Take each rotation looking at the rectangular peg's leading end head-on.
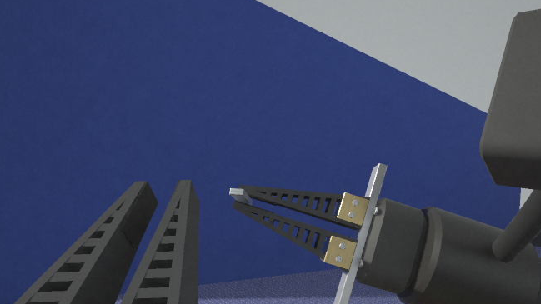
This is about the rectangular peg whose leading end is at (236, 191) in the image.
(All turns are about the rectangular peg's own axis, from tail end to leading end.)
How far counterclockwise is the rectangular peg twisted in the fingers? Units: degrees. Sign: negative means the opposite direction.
14
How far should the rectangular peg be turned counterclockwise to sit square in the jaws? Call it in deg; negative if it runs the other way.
-14
